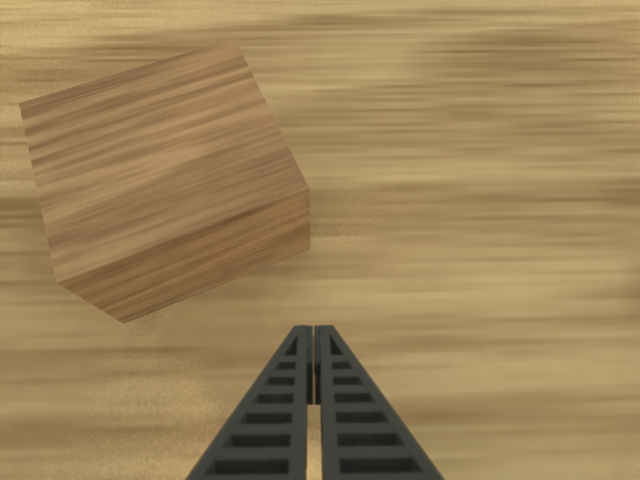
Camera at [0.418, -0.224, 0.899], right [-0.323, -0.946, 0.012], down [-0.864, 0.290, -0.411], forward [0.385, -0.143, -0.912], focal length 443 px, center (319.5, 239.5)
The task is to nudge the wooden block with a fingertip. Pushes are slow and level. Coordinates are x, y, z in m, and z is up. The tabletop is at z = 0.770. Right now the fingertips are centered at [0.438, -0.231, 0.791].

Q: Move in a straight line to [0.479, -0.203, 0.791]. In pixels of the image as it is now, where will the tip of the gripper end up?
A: [169, 231]

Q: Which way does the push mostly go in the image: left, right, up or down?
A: left

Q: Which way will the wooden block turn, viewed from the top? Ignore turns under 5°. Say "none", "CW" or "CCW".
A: CW
